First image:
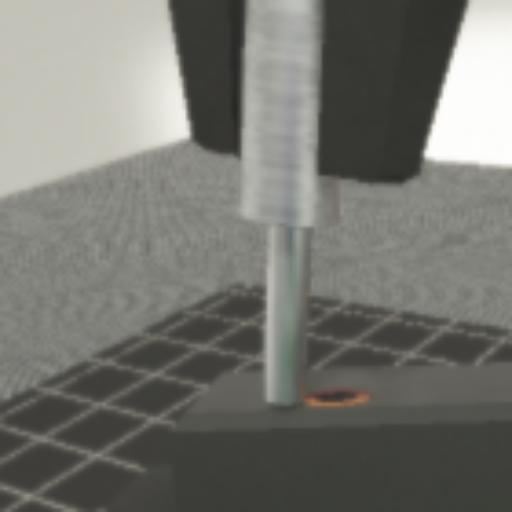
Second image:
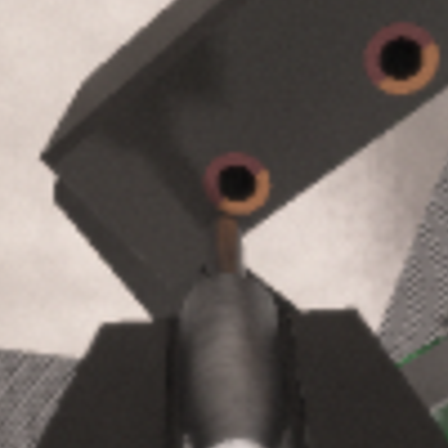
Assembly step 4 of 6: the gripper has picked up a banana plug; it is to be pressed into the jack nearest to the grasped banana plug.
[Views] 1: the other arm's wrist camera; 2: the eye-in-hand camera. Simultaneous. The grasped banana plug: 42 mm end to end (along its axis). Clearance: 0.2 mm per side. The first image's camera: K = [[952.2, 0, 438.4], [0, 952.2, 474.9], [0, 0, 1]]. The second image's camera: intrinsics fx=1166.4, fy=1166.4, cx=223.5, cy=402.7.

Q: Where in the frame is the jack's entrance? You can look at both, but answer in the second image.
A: [236, 183]
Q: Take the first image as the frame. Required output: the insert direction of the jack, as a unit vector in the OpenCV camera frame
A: [0.03, 0.95, 0.32]
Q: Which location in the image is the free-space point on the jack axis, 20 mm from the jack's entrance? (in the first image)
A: [322, 193]
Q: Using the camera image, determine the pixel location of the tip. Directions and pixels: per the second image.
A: [223, 230]
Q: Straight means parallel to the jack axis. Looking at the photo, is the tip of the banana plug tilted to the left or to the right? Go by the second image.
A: To the left.
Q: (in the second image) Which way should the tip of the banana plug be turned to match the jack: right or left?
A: Right
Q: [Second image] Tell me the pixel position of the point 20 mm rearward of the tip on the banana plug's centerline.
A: [229, 325]
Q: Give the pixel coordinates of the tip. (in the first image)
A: [283, 404]
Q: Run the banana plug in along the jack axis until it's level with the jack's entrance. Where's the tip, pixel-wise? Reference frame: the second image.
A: [224, 229]
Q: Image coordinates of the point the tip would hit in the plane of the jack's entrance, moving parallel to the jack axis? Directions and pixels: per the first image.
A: [284, 407]
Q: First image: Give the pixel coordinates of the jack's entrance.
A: [336, 397]
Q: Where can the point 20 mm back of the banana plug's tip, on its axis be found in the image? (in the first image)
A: [292, 195]
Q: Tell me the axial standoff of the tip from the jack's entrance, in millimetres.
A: 0
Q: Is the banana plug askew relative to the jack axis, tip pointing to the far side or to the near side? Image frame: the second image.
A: far side
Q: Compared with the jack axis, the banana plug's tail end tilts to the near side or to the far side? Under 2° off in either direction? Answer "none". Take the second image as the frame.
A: near side
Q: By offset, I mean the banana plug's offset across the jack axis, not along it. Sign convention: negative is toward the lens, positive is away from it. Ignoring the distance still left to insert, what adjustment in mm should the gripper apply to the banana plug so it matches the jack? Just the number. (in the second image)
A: -6
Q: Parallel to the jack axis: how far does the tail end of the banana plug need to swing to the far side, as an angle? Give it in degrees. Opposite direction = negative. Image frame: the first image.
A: 5
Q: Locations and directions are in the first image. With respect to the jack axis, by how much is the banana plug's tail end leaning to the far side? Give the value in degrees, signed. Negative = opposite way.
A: -5
